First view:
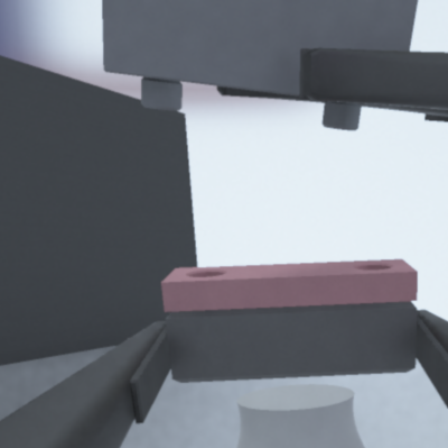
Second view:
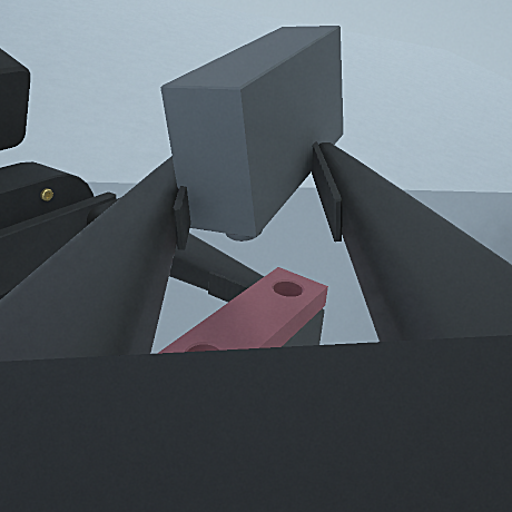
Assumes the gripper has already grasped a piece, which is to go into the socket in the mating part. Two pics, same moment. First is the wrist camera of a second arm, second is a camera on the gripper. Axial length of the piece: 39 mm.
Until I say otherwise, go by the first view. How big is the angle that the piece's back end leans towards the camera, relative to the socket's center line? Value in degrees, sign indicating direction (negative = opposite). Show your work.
If it were straight, the piece would be seen about 94° from end-on
It's seen about 87° from end-on
Its back end leans 94 - 87 = 7° towards the camera, so its leading end points away from the camera
So: 7
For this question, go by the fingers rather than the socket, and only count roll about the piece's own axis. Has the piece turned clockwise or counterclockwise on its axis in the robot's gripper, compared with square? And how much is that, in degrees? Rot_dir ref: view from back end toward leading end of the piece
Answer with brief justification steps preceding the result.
Across its leading end, its midline runs from [141, 106] to [356, 130]
Square in the fingers, that would run from [150, 110] to [336, 126]
So it's rolled about 26° clockwise
So: Clockwise, 26°
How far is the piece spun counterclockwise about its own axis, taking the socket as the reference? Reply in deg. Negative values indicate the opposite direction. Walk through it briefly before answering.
Across its leading end, its midline runs from [141, 106] to [356, 130]
Matched to the socket, that would run from [144, 105] to [359, 132]
So it's rolled about 9° counterclockwise
So: 9
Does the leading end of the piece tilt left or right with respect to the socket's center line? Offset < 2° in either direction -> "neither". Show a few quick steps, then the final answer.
Leading end at [253, 119]
20 mm back along its center line: [260, 21]
If it were straight, that would be at [248, 22]
The difference has a component of 13.0 px right
At about 4.55 px/mm, that's 13.0 / 4.55 = 2.9 mm
Its back end leans asin(2.9 / 20) = 8° that way, so its leading end points left
So: Left
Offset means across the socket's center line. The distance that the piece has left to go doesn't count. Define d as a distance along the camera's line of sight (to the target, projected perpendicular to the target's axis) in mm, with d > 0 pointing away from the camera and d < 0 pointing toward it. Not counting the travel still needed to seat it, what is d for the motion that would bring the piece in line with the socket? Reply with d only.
-1.1
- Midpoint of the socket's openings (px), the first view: [289, 269]
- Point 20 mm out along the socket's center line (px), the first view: [286, 186]
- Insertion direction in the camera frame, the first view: [0.04, 0.95, 0.29]
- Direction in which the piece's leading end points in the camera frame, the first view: [-0.11, 0.91, 0.39]
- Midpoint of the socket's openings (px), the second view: [250, 317]
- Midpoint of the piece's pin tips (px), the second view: [277, 195]
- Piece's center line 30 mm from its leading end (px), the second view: [268, 85]
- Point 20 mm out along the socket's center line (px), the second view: [256, 254]
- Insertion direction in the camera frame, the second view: [-0.08, 0.93, 0.36]
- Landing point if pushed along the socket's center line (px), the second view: [266, 308]
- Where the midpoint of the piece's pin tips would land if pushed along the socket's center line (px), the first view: [262, 270]
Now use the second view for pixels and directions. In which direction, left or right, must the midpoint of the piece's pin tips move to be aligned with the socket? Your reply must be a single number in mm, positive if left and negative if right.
4.3
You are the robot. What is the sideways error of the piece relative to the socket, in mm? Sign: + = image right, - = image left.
+4.3 mm
